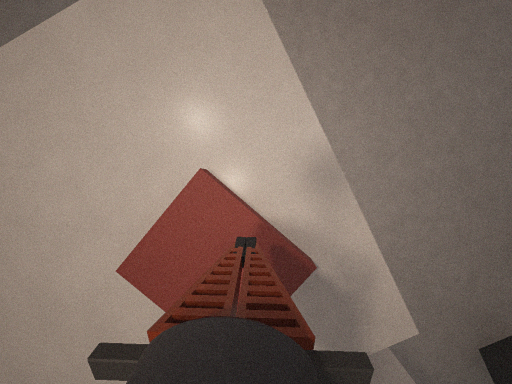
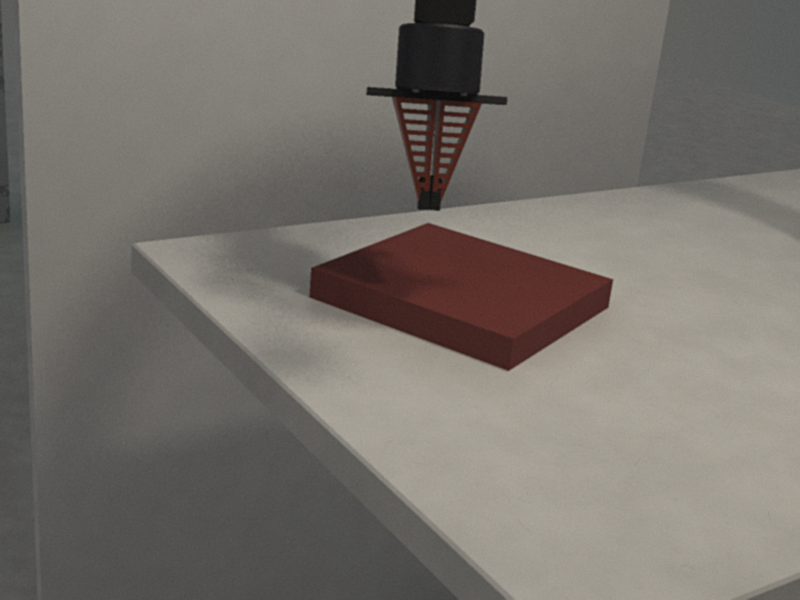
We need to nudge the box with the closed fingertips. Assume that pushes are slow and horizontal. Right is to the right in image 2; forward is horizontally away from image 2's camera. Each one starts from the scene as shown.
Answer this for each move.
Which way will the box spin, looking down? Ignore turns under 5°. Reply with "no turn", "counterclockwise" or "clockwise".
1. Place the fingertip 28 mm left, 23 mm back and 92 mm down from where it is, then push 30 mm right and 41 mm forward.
no turn
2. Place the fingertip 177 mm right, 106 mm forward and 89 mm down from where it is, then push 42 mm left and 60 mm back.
clockwise
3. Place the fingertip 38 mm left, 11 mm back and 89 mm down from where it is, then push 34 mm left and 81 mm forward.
clockwise
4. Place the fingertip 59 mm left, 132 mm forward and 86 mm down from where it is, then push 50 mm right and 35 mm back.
no turn
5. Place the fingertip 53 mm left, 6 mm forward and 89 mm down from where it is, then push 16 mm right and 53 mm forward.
clockwise
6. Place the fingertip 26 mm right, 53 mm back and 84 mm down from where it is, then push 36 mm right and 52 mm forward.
counterclockwise
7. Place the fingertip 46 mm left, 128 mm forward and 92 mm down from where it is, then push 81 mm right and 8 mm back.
clockwise
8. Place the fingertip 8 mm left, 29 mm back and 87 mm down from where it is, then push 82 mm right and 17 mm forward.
counterclockwise
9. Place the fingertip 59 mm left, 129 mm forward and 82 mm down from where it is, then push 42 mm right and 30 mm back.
no turn
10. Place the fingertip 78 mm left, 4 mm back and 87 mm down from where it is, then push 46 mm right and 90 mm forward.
clockwise
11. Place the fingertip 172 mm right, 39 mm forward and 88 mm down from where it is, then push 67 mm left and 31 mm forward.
counterclockwise
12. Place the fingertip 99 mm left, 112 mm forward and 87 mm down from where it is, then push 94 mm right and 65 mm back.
counterclockwise
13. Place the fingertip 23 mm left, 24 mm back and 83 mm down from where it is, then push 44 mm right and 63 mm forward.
no turn
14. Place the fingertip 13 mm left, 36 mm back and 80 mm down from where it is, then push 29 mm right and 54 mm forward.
no turn
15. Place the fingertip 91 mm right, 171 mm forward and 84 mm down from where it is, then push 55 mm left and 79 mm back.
counterclockwise
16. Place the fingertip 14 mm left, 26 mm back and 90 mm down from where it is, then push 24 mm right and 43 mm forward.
no turn
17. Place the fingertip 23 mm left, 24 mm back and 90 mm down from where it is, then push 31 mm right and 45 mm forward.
no turn
